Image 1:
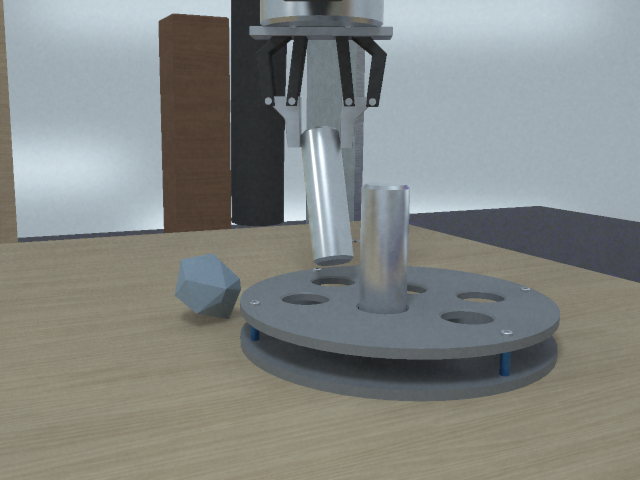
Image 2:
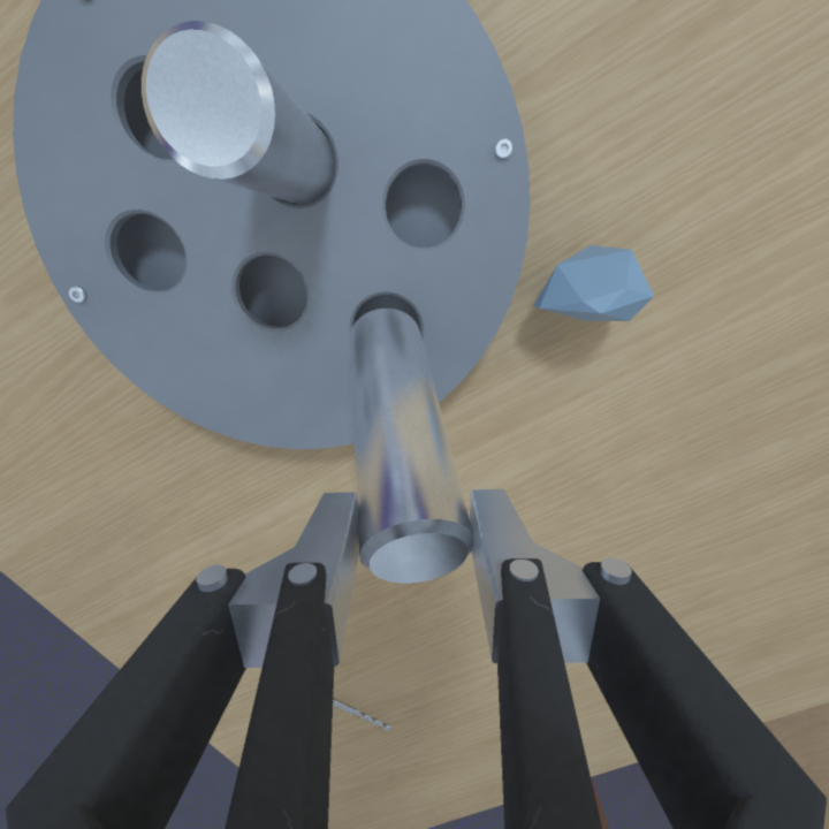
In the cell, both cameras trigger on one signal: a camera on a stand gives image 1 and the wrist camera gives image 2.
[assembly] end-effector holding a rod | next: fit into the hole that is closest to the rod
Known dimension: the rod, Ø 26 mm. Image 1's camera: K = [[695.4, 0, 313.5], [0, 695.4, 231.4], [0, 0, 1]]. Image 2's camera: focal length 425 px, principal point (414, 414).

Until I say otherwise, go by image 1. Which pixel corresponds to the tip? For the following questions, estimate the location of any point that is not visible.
(333, 262)
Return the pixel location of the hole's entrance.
(333, 281)
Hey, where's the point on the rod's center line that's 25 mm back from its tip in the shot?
(329, 224)
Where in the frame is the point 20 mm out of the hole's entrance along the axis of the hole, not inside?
(333, 250)
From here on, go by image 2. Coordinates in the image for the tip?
(384, 337)
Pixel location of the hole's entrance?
(386, 330)
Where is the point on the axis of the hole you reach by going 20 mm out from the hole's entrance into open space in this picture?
(383, 342)
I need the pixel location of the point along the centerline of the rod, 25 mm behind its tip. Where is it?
(391, 380)
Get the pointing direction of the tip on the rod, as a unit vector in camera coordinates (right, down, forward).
[-0.14, -0.69, 0.71]
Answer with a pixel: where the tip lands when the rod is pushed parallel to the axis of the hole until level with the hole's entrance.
(386, 330)
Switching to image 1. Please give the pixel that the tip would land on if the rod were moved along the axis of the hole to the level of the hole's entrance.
(333, 281)
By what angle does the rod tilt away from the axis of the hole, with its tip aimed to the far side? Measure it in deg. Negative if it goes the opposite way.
-22
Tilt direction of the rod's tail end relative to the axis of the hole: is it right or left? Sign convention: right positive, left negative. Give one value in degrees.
-7
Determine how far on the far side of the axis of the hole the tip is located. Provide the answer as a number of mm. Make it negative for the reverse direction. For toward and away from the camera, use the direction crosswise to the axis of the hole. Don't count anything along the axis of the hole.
0.0
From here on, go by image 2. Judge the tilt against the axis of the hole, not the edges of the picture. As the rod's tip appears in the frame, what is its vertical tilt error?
Tip tilted up
